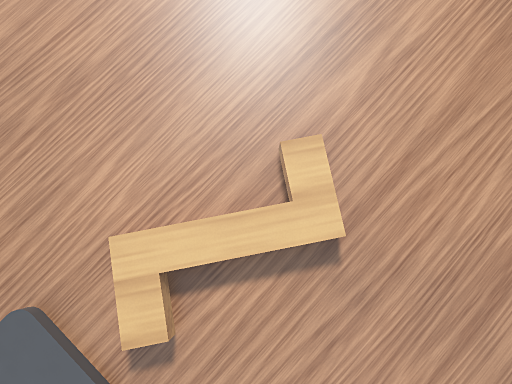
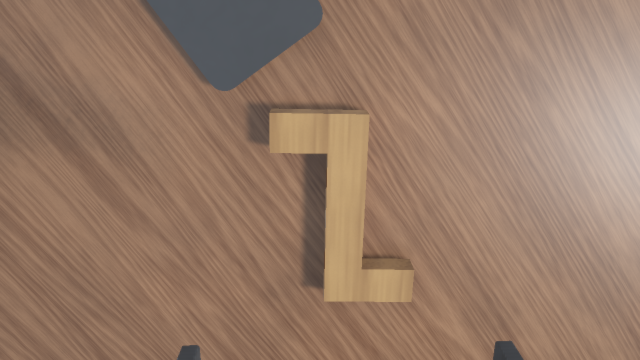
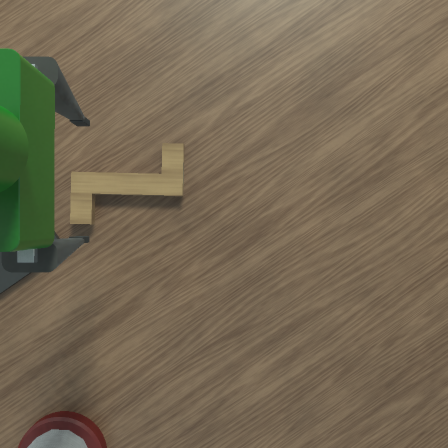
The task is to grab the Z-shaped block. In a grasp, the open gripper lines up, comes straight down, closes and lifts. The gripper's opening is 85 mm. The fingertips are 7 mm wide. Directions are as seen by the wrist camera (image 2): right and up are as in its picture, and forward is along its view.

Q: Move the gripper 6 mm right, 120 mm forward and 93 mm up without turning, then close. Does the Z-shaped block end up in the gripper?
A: No

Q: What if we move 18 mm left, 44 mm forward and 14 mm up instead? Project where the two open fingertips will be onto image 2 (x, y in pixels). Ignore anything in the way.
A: (183, 279) and (404, 276)

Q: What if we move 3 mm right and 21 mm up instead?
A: (211, 284) and (503, 281)

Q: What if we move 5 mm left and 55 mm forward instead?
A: (224, 307) and (432, 304)
